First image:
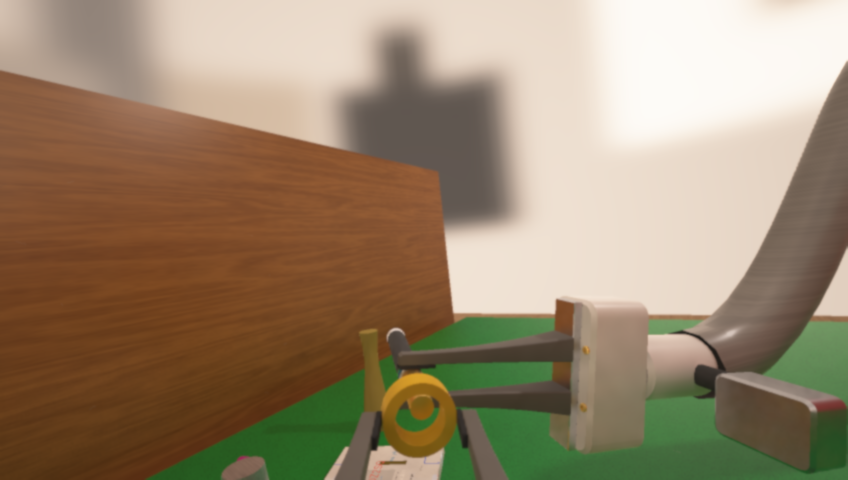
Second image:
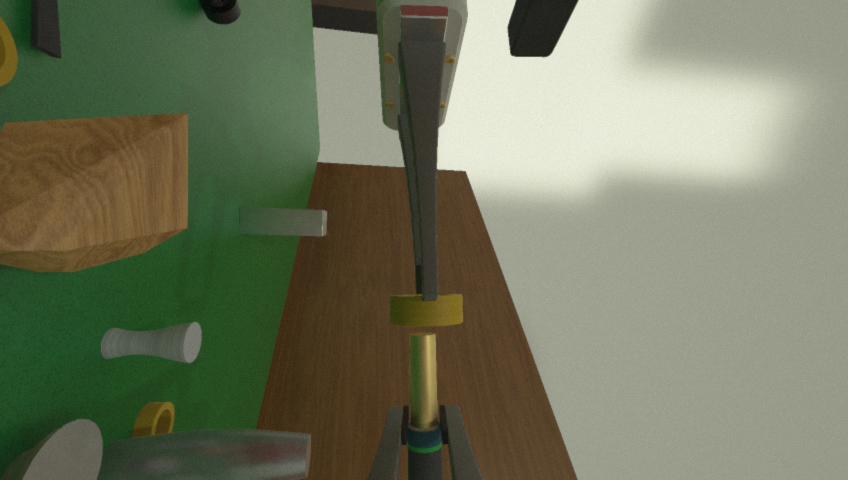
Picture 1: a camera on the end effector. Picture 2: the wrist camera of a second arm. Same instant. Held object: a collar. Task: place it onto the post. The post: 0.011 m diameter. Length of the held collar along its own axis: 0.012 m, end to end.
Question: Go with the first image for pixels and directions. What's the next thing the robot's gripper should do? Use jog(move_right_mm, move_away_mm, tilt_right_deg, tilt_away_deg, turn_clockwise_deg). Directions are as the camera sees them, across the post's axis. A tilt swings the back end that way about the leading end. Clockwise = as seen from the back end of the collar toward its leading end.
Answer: jog(2.5, 3.0, 0, 0, 0)
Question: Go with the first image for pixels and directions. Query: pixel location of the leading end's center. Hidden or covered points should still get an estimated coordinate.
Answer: x=416, y=408
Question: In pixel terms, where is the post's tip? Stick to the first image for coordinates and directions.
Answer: x=422, y=407
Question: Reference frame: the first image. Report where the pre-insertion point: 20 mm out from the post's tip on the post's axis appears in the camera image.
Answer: x=430, y=429
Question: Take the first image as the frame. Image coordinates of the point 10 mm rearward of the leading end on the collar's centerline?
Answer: x=419, y=418
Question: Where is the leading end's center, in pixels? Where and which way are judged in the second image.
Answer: x=426, y=322
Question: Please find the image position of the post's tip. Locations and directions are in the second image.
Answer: x=422, y=334
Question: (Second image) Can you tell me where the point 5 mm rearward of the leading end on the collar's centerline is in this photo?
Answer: x=426, y=310
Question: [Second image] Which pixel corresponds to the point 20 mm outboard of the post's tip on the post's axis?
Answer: x=421, y=285
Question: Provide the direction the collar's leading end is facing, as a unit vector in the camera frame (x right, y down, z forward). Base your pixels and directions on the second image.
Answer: [0.02, 0.99, -0.12]
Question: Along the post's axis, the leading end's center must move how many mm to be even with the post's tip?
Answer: 4.3 mm
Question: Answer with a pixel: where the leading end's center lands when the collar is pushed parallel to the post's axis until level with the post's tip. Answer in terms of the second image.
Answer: x=426, y=332
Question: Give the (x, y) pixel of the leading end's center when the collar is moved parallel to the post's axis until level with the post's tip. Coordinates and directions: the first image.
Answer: x=414, y=403
